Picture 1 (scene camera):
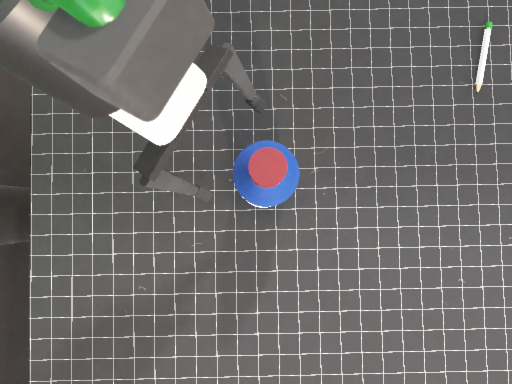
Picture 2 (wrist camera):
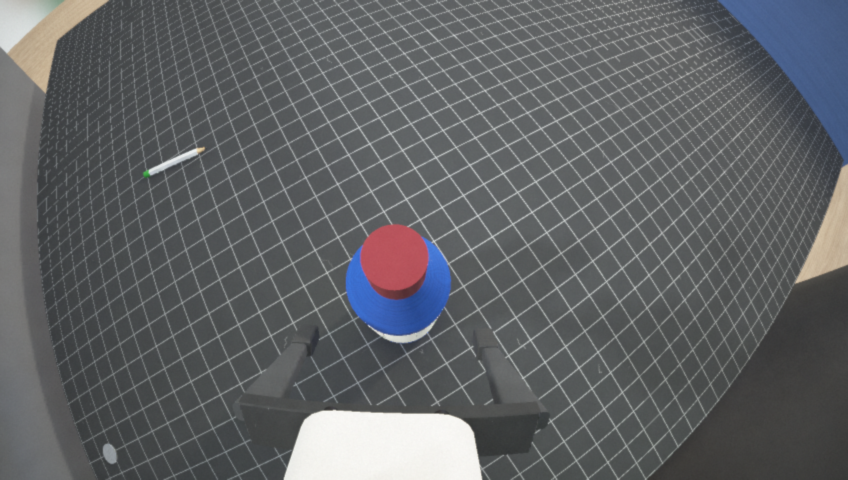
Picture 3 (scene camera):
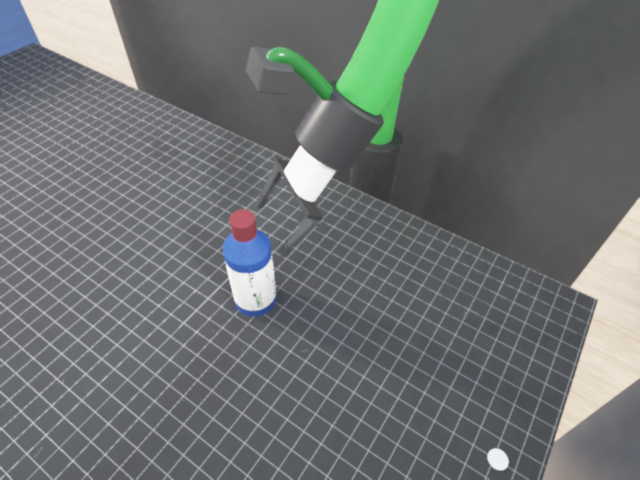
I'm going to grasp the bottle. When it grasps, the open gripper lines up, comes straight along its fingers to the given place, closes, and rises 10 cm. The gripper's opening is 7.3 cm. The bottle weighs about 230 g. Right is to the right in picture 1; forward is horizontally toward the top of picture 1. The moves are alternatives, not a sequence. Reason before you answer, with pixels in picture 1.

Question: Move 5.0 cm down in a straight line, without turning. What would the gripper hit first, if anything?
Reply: Path of the gripper's tip: (234, 151) to (237, 160)
Height above the table: 13.0 cm to 8.0 cm
Nothing is in the way.
Answer: Nothing

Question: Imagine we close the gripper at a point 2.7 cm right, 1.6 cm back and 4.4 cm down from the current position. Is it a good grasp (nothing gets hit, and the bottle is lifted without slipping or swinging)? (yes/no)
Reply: Open fingertips: (245, 211) and (286, 142)
Their height above the table: 8.6 cm
Way in: clear.
The fingers overlap it by 4.3 cm from their tips.
Width at the pads: 5.5 cm
Once gripped, the pads press on it head-on.
Weight: about 230 g
Center of mass: (264, 178)
The pads can hold that.
Answer: yes

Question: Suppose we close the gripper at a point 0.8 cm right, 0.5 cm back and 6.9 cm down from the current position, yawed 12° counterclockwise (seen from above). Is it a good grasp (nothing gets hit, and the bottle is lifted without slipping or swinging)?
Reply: Open fingertips: (234, 203) and (258, 133)
Their height above the table: 6.1 cm
Way in: clear.
The fingers overlap it by 1.7 cm from their tips.
They meet a corner or a slope.
That's too steep for friction to hold.
Answer: No

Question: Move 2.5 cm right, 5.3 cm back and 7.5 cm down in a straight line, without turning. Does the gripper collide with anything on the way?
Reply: Path of the gripper's tip: (234, 151) to (263, 216)
Height above the table: 13.0 cm to 5.5 cm
After 3.3 cm, a finger hits the bottle at (270, 142).
Answer: Yes

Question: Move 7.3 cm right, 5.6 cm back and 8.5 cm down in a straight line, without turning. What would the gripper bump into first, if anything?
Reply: Path of the gripper's tip: (234, 151) to (310, 219)
Height above the table: 13.0 cm to 4.4 cm
After 6.0 cm, the body of the gripper hits the bottle at (251, 160).
Answer: The bottle
